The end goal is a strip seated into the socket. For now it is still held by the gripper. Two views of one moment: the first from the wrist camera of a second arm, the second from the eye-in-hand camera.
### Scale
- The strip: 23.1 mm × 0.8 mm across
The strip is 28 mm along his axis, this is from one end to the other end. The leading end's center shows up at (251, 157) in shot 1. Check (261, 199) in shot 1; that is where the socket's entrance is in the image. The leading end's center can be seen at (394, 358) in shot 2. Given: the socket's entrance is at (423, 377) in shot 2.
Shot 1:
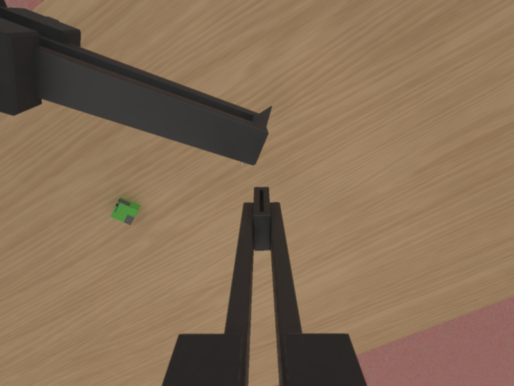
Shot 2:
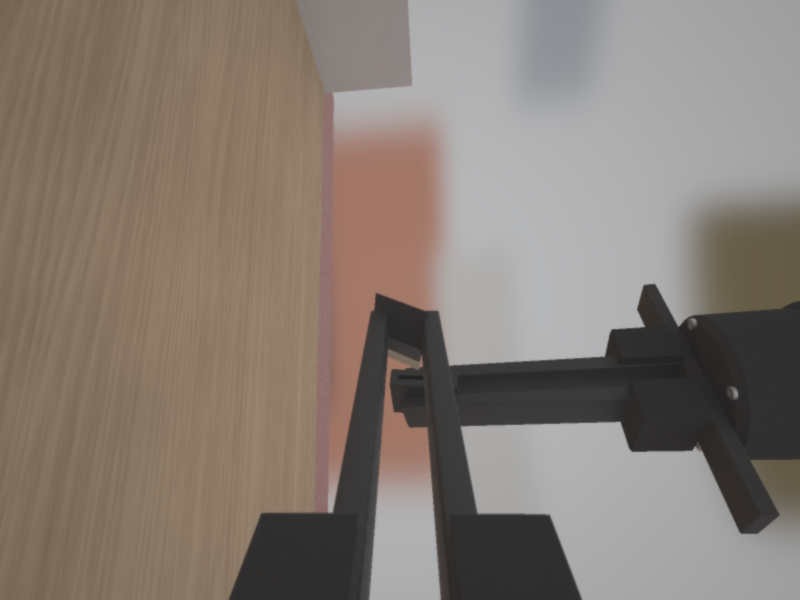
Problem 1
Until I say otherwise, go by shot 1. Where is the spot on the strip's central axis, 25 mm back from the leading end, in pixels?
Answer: (262, 116)
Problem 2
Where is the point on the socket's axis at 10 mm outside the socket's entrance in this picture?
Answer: (261, 183)
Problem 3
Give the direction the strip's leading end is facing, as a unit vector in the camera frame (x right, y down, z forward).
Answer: [-0.23, 0.76, 0.61]
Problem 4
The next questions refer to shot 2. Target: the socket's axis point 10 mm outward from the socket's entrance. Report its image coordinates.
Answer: (423, 364)
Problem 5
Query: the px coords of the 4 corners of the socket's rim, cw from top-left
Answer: (398, 375), (450, 376), (450, 380), (397, 378)
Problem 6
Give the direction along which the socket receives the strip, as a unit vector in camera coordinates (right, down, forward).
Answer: [0.07, 0.71, 0.70]
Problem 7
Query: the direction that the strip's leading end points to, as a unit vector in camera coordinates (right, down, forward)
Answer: [-0.11, 0.86, 0.50]
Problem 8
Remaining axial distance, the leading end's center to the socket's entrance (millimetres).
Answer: 21 mm
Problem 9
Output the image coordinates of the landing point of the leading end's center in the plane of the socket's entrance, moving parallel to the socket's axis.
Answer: (397, 387)
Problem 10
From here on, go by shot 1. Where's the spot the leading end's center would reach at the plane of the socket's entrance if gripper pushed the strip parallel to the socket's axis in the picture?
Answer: (252, 189)
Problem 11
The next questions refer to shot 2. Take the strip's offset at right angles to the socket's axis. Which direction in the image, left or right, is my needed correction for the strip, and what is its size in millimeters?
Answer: Right, 12 mm
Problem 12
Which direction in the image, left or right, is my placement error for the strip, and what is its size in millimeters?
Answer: Left, 12 mm
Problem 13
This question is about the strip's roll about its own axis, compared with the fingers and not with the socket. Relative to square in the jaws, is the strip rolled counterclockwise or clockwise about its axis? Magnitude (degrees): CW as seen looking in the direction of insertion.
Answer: clockwise, 27.8 deg
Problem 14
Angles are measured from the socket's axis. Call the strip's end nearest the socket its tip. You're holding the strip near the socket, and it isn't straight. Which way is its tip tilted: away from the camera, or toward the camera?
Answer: toward
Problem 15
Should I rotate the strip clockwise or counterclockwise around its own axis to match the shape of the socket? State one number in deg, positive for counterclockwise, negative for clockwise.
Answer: 23.8
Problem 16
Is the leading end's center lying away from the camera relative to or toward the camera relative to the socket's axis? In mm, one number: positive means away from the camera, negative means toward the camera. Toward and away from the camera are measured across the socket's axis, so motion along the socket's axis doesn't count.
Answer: -4
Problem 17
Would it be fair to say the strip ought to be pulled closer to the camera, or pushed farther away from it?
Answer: pushed
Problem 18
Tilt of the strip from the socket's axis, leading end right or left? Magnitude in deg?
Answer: left, 11.0 deg
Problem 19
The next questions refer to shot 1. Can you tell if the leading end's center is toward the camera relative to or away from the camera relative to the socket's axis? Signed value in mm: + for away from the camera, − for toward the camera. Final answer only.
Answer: 12
